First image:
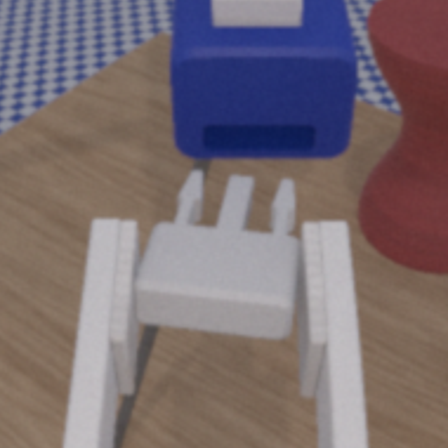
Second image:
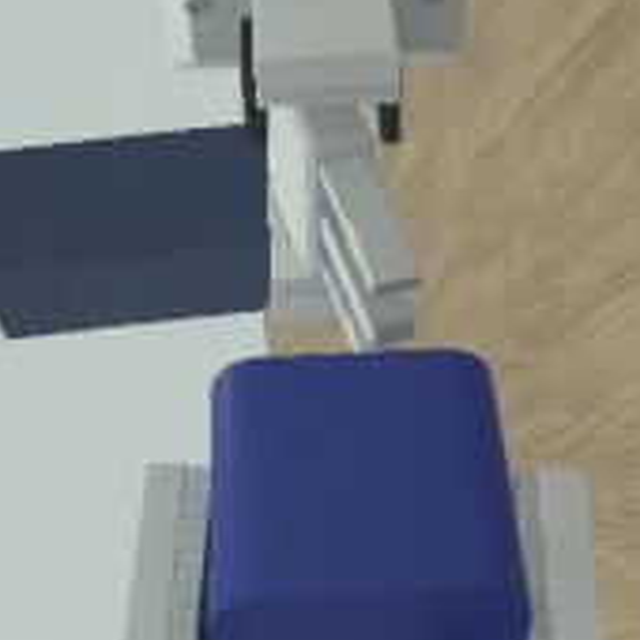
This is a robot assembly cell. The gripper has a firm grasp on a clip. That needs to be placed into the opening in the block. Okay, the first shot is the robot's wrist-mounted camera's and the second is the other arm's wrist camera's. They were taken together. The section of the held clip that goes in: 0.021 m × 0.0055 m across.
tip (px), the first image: x=241, y=187
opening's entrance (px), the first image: x=258, y=137
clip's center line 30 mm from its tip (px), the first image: x=217, y=285
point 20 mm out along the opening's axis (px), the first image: x=261, y=211
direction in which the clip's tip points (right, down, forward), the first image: [0.24, -0.58, 0.78]
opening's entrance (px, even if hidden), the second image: x=417, y=454
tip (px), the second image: x=394, y=334
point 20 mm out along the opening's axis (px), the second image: x=401, y=328
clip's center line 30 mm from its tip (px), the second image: x=316, y=157
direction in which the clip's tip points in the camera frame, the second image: [0.26, 0.82, -0.51]
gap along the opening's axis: 15.2 mm
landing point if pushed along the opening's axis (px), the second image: x=406, y=432
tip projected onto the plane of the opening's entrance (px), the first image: x=240, y=133
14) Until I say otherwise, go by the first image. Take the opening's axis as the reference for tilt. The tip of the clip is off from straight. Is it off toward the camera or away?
away
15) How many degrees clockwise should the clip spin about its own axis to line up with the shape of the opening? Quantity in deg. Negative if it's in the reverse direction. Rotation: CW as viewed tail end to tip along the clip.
-1
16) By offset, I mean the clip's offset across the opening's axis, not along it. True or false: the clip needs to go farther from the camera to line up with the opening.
True
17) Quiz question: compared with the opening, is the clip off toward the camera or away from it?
Toward it
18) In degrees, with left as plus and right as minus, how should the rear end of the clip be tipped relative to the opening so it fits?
-8°
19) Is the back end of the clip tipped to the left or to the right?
left
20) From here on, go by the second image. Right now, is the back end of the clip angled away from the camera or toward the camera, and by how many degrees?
Toward the camera, 10 degrees
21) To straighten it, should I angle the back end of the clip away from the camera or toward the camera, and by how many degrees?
Away from the camera, 10 degrees
